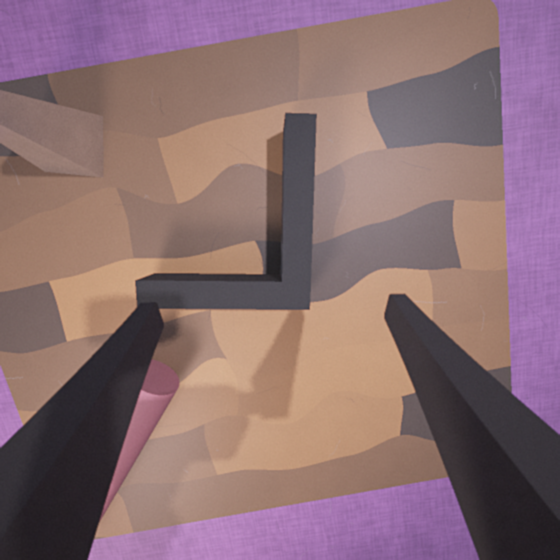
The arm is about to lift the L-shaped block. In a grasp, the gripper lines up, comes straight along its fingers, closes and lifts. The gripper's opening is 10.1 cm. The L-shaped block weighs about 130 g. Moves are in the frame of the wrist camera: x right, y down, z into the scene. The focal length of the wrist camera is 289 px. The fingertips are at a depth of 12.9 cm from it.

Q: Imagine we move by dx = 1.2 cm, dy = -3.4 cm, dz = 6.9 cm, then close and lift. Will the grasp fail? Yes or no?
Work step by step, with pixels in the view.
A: Open fingertips: (219, 251) and (366, 246)
Their height above the table: 2.5 cm
Way in: clear.
The fingers overlap it by 1.3 cm from their tips.
Width at the pads: 1.9 cm
Once gripped, the pads press on it head-on.
Weight: about 130 g
Center of mass: (259, 250)
The pads can hold that.
Answer: No

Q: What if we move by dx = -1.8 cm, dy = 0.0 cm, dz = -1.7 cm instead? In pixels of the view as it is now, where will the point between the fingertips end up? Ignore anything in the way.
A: (226, 313)

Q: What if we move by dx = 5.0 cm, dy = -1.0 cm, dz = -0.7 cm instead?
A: (392, 286)
